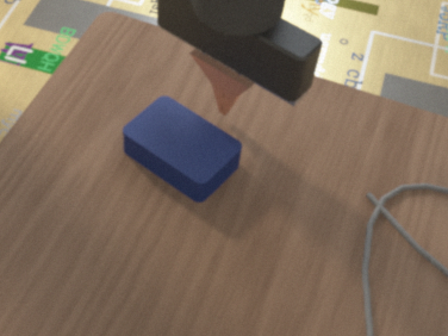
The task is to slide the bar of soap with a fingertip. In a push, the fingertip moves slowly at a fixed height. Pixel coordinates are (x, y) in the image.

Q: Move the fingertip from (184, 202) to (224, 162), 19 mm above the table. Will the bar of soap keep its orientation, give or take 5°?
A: No.
